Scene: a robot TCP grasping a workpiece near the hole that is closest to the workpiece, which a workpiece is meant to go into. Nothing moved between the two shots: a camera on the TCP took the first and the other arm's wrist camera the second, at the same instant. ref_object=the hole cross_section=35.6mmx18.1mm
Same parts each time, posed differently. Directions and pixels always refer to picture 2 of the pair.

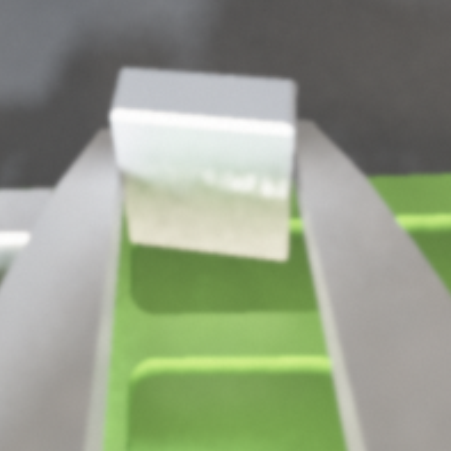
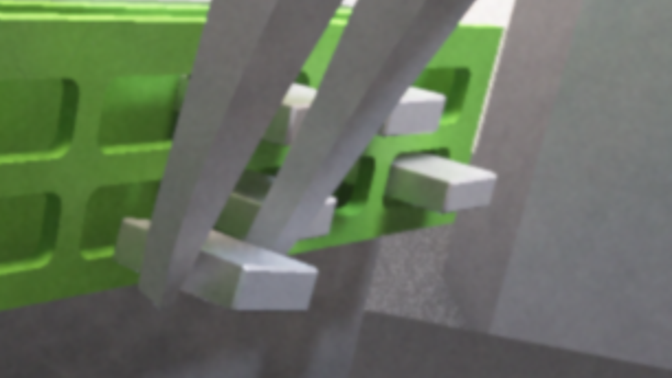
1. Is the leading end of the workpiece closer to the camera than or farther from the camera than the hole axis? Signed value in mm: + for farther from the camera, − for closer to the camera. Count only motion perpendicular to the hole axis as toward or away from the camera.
4.4

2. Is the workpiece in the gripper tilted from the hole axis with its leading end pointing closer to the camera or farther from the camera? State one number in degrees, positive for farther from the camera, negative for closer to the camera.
1.5

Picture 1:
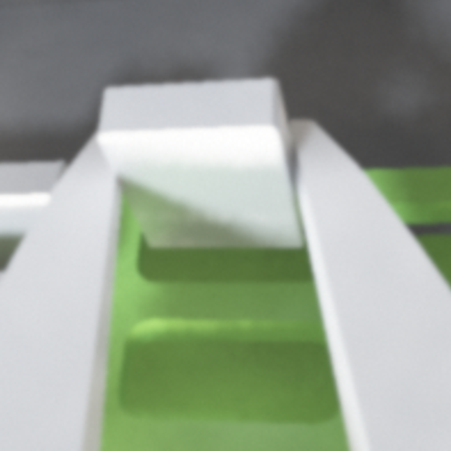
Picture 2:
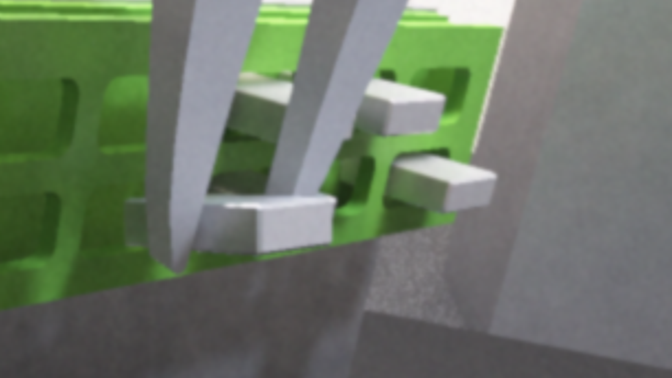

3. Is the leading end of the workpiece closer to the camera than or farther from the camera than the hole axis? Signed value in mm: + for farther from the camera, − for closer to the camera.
-0.9

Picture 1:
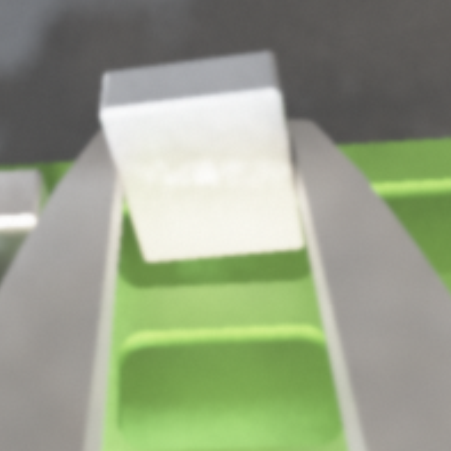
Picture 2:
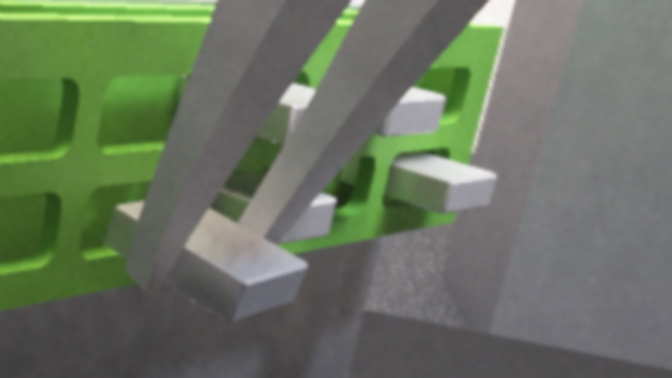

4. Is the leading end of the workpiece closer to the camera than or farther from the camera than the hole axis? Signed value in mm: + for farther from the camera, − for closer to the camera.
-2.0

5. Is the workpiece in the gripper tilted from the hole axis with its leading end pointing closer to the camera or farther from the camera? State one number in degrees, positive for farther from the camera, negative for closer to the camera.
-9.2

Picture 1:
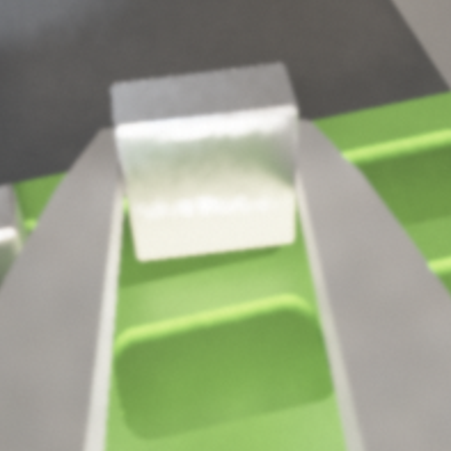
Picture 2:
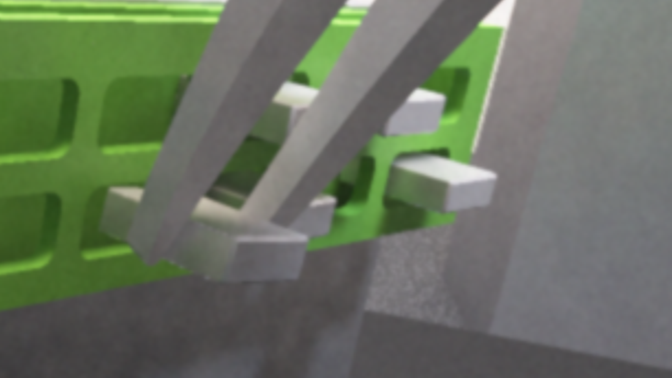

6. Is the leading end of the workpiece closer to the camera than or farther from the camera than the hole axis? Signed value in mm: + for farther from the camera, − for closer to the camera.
-5.4

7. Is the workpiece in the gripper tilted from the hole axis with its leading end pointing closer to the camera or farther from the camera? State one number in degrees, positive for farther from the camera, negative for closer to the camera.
-0.6
